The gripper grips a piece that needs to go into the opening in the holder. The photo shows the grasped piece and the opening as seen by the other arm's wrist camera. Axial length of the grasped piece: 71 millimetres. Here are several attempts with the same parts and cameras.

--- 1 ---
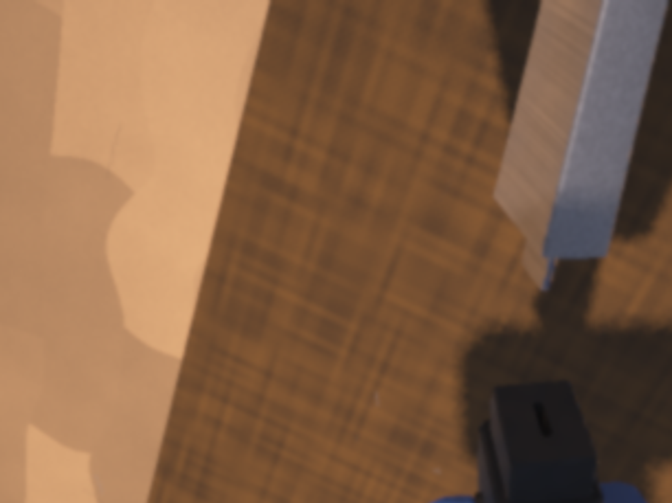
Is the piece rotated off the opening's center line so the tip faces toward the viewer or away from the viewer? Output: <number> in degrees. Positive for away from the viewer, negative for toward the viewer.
-3
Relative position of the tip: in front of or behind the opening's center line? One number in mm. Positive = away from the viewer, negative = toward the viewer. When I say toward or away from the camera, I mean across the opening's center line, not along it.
-1
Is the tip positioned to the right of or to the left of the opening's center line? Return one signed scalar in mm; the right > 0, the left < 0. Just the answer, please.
-2
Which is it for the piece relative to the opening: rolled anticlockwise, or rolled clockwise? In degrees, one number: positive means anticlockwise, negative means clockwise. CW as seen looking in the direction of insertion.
10
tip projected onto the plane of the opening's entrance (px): (523, 423)

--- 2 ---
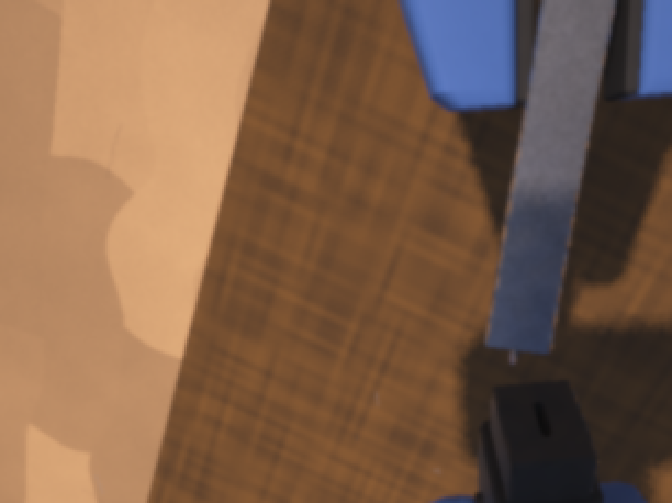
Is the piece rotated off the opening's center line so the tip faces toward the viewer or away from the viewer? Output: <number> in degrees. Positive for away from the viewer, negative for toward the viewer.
7
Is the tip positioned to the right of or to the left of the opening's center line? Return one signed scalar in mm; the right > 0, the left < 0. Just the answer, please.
-4
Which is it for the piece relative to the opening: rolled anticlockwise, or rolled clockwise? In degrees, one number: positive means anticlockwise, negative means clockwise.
-13
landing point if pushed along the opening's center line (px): (510, 417)

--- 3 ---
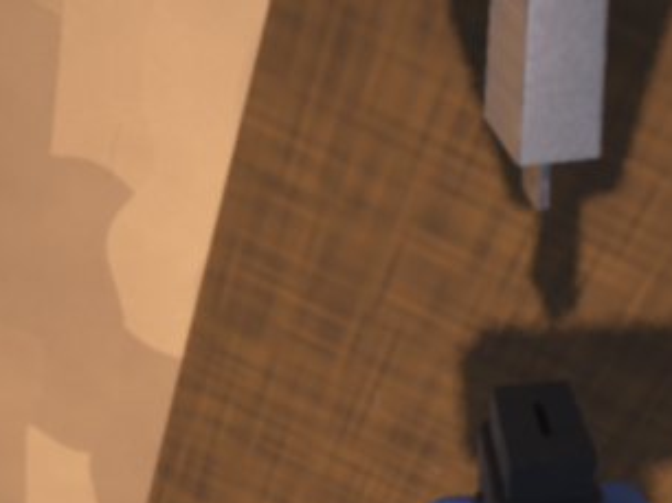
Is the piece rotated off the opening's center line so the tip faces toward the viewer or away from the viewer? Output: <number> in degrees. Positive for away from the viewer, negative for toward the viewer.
-2
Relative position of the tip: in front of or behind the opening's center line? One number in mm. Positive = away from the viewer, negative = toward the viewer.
-3
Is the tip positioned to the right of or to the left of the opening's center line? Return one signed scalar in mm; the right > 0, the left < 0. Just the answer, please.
-3
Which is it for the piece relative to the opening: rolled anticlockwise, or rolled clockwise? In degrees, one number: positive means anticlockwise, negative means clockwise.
3
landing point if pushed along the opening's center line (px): (516, 435)
